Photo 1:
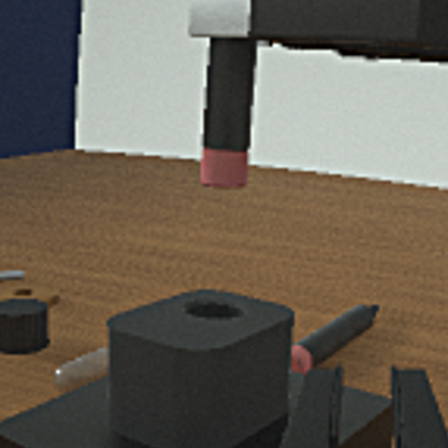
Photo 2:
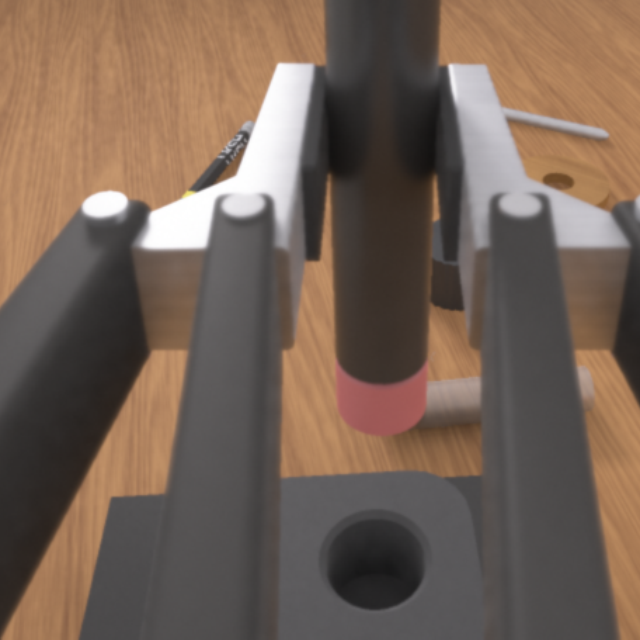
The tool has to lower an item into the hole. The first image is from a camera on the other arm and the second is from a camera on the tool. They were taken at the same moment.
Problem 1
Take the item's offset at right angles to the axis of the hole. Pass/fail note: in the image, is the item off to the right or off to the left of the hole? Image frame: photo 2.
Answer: Off to the right
